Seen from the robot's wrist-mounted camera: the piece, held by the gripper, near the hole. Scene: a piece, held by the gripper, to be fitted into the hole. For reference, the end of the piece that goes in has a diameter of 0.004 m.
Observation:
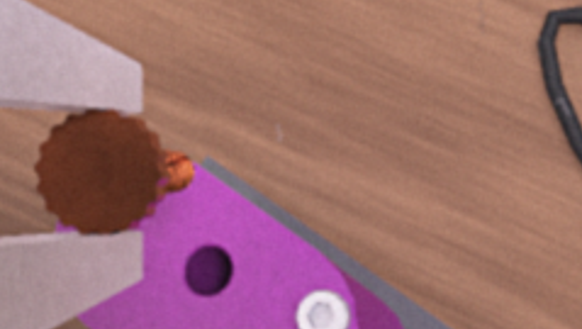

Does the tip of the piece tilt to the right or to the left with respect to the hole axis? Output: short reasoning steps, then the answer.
Tip at x=174, y=171
30 mm back along its center line: x=103, y=172
If it were straight, that would be at x=36, y=72
The difference has a component of 62.7 px to the right
At about 12.25 px/mm, that's 62.7 / 12.25 = 5.1 mm
Its back end leans asin(5.1 / 30) = 10° that way, so its tip points to the left
Answer: left

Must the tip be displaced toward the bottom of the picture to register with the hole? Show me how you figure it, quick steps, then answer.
Tip at x=174, y=171, hole at x=207, y=270
Gap along the axis ≈ 20.7 mm
Pushed straight in, it lands at x=243, y=221
Its miss has a component of 46.4 px toward the top of the picture
Scale that way ≈ 9.28 px/mm
Offset = 46.4 / 9.28 = 5.0 mm
Answer: yes

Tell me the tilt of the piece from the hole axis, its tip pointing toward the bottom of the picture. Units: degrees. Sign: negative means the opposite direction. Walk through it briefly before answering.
Tip at x=174, y=171
30 mm back along its center line: x=103, y=172
If it were straight, that would be at x=36, y=72
The difference has a component of 99.8 px toward the bottom of the picture
At about 12.67 px/mm, that's 99.8 / 12.67 = 7.9 mm
Its back end leans asin(7.9 / 30) = 15° that way, so its tip points toward the top of the picture
Answer: -15

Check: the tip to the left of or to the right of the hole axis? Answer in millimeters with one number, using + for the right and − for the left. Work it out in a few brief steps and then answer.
Tip at x=174, y=171, hole at x=207, y=270
Gap along the axis ≈ 20.7 mm
Pushed straight in, it lands at x=243, y=221
Its miss has a component of 35.1 px to the right
Scale that way ≈ 9.02 px/mm
Offset = 35.1 / 9.02 = 3.9 mm
Answer: 3.9
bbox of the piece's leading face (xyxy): [154, 151, 194, 192]
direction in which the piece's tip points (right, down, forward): [0.10, 0.00, 1.00]
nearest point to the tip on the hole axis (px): x=134, y=226
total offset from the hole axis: 6.3 mm
